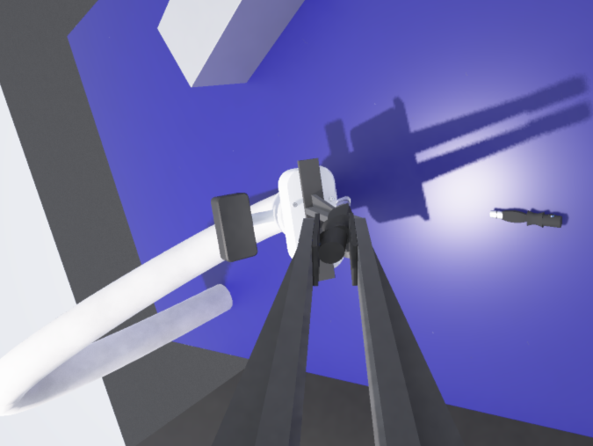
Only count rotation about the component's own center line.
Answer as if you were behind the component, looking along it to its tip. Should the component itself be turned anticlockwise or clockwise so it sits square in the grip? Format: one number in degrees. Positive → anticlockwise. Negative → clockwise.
-23
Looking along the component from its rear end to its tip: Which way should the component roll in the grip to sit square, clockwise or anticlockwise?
Clockwise
